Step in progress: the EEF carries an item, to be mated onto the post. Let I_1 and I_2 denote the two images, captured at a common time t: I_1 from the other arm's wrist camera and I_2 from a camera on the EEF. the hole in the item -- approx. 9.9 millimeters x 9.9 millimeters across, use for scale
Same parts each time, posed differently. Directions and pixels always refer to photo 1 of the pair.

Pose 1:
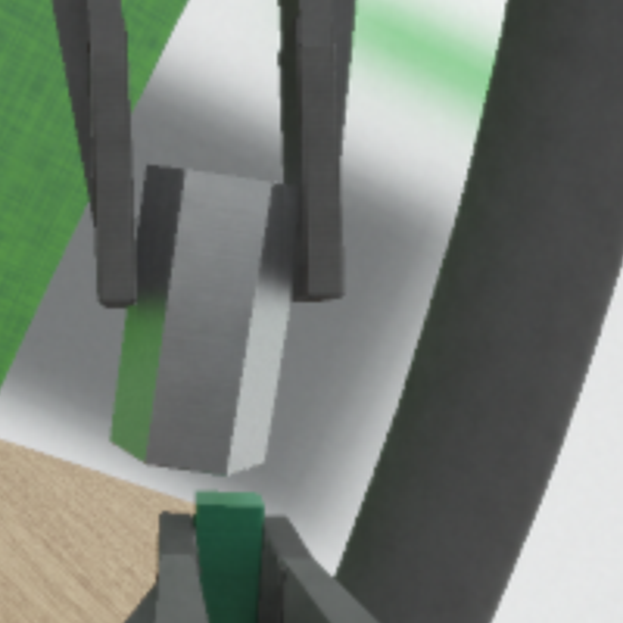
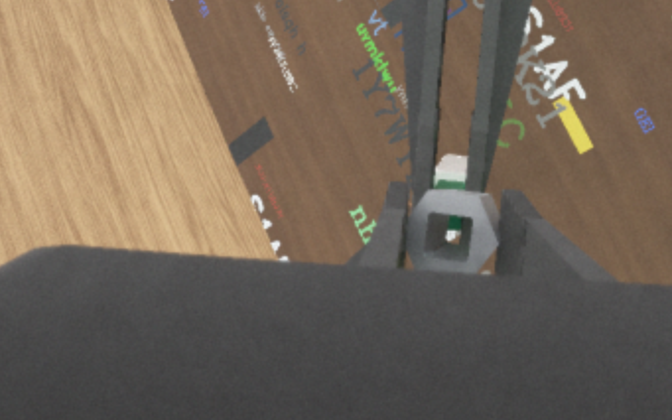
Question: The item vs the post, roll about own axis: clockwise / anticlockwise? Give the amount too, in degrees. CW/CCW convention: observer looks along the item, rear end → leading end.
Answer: Clockwise, 1°
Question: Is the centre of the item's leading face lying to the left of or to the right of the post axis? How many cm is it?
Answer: Left, 0.6 cm
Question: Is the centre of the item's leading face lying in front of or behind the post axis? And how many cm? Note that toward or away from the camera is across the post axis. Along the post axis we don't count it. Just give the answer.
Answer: Behind, 0.2 cm
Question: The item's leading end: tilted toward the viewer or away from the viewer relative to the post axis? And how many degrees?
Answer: Away, 5°
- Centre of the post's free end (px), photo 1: [229, 498]
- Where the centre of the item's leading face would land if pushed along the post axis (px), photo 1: [184, 493]
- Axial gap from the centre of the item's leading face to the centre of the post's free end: 0.6 cm

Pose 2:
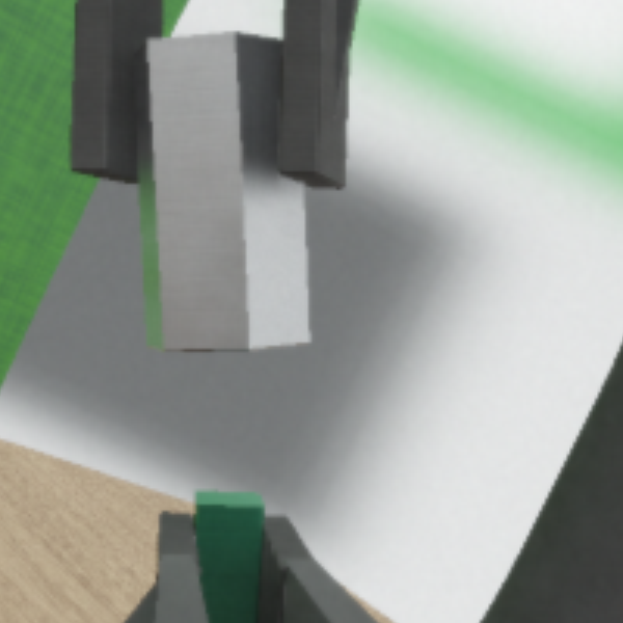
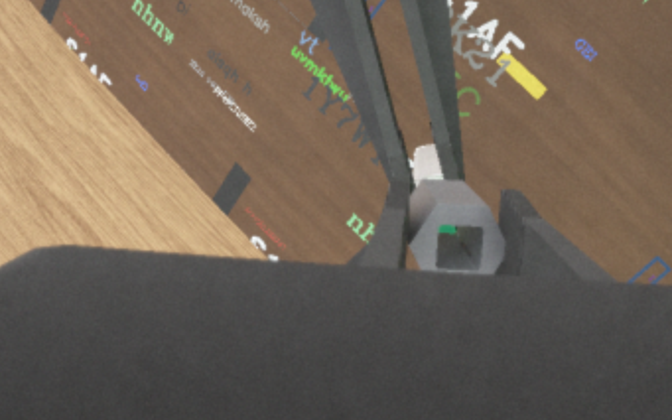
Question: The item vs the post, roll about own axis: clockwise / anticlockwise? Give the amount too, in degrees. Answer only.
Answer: Clockwise, 18°
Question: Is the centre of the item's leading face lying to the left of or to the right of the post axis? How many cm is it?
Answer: Left, 0.1 cm
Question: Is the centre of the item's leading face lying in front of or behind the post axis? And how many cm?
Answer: In front, 0.8 cm
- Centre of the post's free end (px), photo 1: [229, 498]
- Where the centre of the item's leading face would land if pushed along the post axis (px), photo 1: [218, 509]
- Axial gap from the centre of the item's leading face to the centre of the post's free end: 2.2 cm
